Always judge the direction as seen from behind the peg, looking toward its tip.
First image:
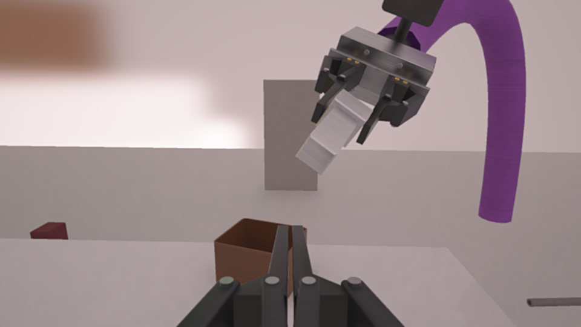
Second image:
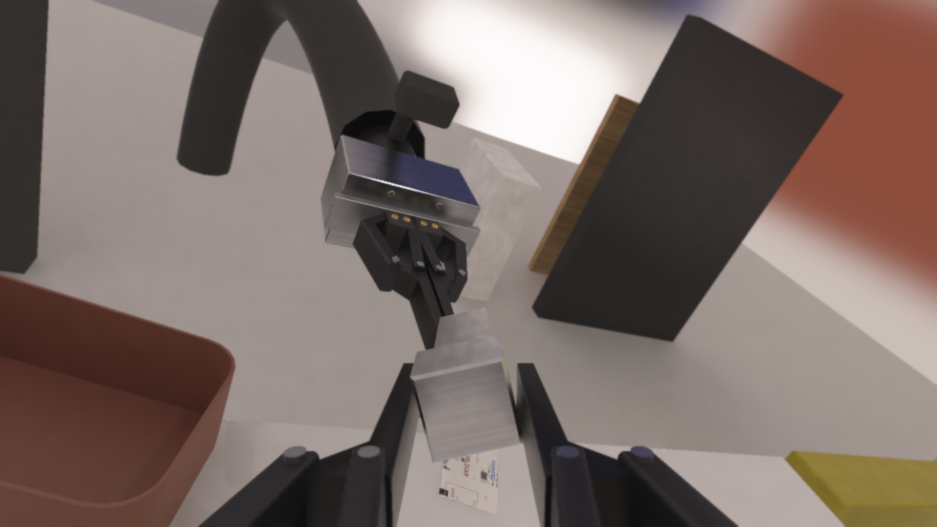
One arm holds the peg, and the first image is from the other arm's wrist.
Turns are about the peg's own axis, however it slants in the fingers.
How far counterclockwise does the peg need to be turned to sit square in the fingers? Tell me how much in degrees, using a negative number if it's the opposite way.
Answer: -13.0
